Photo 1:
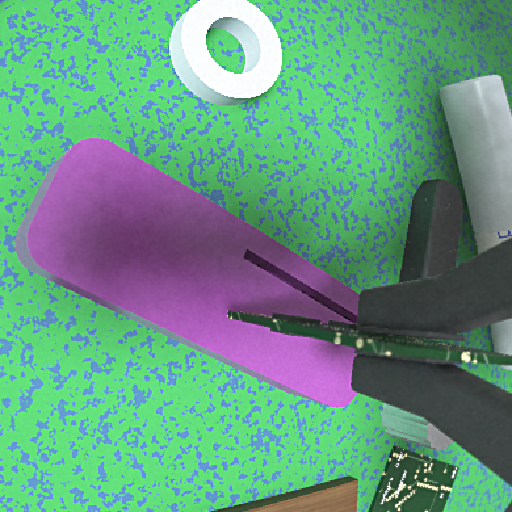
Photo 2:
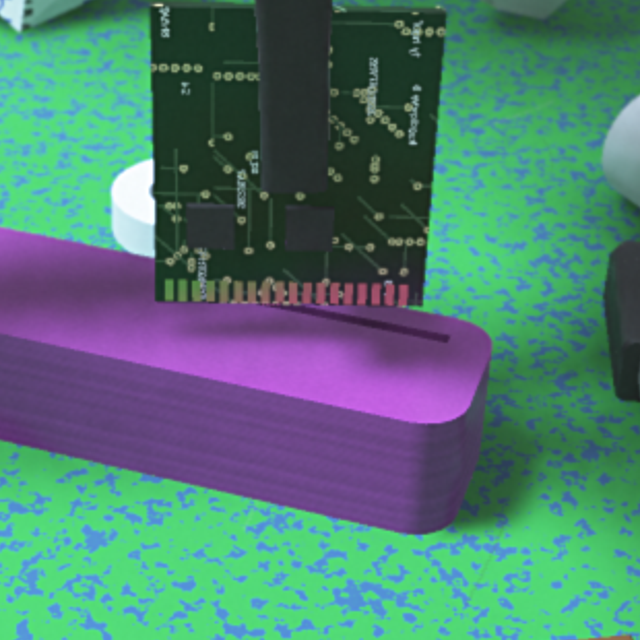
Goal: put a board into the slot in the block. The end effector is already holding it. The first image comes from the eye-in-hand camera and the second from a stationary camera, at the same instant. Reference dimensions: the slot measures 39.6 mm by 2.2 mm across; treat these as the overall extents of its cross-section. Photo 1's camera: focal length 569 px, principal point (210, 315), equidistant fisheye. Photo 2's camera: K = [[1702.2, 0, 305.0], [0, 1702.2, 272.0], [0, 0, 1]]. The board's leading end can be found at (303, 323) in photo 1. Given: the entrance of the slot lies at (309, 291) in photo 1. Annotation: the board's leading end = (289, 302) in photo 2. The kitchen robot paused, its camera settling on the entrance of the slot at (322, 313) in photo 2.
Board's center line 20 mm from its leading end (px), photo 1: (361, 335)
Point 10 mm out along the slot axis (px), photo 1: (335, 293)
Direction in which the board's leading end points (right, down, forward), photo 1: [-0.43, -0.10, 0.90]
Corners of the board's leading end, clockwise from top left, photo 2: (156, 296), (421, 301), (422, 307), (155, 302)
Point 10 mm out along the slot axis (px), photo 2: (325, 256)
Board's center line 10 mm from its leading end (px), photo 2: (291, 244)
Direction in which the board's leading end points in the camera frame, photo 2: [-0.03, 0.84, 0.54]
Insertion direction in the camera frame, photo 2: [-0.05, 0.86, 0.51]
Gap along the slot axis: 6 mm
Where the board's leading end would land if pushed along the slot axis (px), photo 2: (287, 339)
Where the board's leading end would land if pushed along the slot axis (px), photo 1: (287, 321)
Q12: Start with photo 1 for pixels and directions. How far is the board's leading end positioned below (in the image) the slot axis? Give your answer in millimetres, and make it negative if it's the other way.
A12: 7
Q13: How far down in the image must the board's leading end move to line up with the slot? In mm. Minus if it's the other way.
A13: -7
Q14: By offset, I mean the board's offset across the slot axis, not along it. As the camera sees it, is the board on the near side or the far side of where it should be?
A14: the near side
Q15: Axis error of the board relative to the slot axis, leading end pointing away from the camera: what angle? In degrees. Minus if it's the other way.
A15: 1
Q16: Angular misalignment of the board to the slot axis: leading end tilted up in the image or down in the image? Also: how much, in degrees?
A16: 2° up
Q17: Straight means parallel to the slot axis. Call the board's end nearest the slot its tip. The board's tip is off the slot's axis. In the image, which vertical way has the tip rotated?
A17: Up
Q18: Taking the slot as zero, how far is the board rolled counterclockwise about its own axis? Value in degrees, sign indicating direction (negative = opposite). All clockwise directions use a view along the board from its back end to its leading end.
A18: 18
